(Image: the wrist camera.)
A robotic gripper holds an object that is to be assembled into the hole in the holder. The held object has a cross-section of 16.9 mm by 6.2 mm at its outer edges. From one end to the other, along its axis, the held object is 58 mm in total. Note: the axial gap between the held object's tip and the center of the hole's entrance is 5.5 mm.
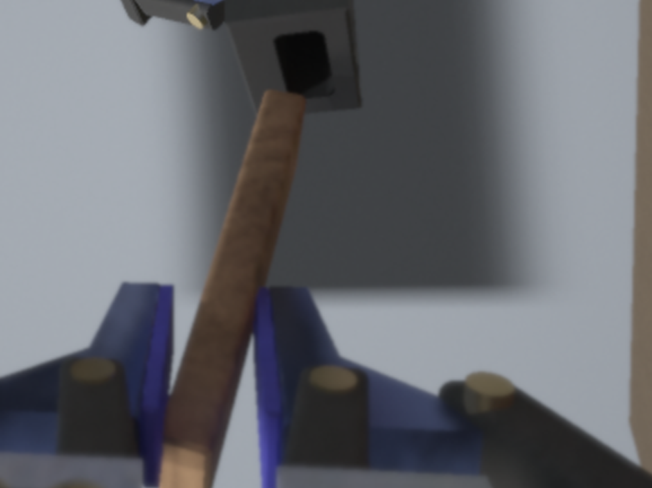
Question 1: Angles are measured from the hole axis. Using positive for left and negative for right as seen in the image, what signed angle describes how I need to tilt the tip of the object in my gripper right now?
12°
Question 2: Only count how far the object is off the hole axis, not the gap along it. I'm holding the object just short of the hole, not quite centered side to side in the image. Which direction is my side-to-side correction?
Rightward.
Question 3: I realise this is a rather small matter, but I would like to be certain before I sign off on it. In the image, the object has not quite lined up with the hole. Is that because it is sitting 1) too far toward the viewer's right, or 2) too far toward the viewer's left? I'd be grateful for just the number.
2
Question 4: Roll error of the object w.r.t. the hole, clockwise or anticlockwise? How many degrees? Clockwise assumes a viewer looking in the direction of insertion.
Clockwise, 12°
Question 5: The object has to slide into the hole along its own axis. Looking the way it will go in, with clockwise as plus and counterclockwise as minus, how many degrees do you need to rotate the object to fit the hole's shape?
-12°
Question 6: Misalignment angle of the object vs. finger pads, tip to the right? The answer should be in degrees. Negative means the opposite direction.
13
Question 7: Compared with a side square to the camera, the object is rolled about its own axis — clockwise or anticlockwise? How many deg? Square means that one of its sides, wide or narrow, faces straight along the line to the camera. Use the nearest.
Anticlockwise, 6°
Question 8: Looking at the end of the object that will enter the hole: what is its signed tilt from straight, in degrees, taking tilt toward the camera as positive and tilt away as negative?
-15°
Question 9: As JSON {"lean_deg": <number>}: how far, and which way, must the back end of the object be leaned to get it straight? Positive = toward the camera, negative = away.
{"lean_deg": -15}
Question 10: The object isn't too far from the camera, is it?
Yes, it is.
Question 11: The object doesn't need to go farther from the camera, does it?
No, it doesn't.
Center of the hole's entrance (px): [305, 67]
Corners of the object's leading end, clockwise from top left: [269, 89], [302, 95], [293, 165], [262, 159]
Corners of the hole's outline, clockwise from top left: [271, 35], [323, 29], [336, 95], [288, 100]
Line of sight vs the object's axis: 46°
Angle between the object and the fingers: 34°
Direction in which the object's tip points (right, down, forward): [0.31, -0.71, 0.63]
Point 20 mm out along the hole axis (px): [310, 187]
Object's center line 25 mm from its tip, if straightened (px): [286, 281]
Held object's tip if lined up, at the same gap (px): [306, 98]
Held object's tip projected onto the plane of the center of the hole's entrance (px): [280, 98]
